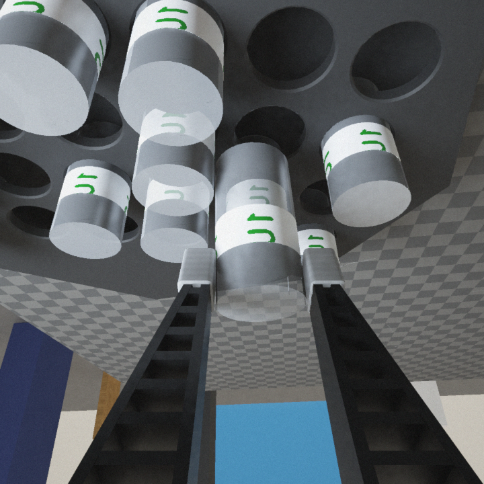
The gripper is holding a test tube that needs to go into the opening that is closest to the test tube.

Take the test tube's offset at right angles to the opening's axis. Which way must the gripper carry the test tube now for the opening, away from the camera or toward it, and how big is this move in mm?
Toward the camera, 1.6 mm.
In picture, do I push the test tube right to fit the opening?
Yes
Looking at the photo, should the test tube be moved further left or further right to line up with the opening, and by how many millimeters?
Further right, 7.7 mm
